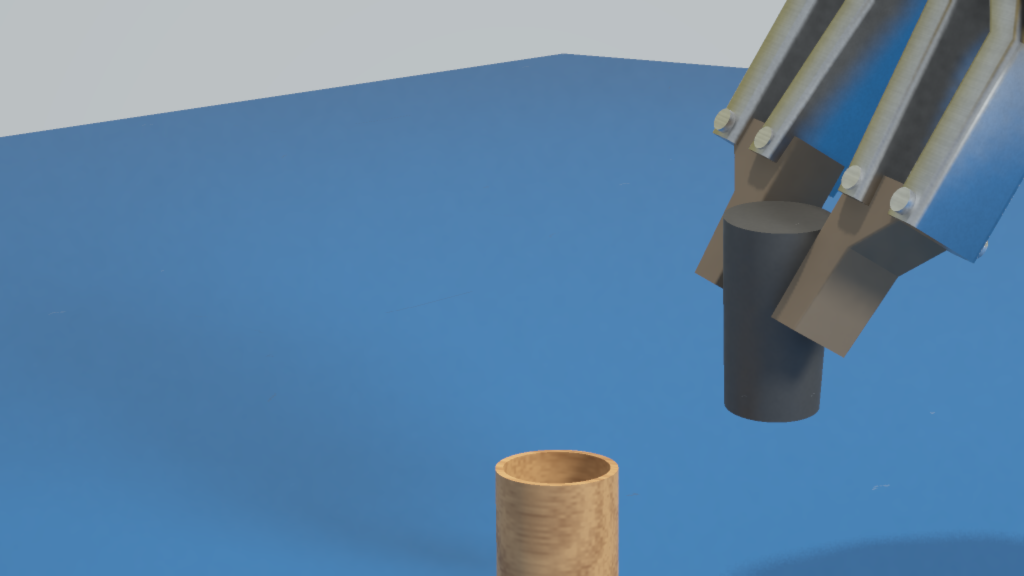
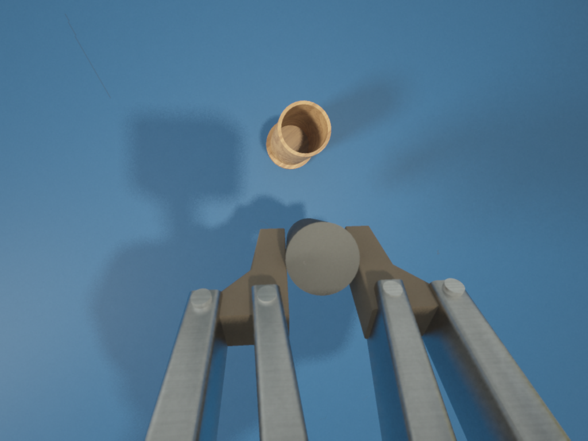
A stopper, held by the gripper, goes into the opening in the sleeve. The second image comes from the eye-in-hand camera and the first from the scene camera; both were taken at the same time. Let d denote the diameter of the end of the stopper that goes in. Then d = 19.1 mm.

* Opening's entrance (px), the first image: [556, 467]
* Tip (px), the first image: [771, 404]
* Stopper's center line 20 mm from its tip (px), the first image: [775, 303]
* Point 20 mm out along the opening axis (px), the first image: [556, 359]
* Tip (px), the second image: [308, 240]
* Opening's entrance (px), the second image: [304, 129]
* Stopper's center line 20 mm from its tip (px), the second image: [314, 248]
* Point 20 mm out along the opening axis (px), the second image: [316, 116]
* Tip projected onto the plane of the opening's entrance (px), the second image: [305, 237]
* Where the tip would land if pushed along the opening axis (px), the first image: [771, 436]
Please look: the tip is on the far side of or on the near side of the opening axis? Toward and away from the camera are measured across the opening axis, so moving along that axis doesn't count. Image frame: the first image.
Far side
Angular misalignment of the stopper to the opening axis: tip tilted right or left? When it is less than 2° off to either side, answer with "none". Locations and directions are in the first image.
none
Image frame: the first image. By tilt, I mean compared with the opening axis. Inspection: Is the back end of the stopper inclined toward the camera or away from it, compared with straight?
The back end is inclined 7° toward the camera.
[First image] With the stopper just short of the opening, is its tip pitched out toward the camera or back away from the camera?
Back away from the camera
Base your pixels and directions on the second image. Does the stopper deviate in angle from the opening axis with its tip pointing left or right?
Right
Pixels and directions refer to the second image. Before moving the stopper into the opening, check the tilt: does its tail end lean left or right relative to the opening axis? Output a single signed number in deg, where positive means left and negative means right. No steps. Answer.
+6
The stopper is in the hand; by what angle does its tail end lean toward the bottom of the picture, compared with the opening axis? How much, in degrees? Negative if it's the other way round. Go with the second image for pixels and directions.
-2
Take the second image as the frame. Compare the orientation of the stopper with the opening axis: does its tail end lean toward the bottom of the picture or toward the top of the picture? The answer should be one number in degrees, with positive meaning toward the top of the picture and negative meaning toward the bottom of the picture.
+2
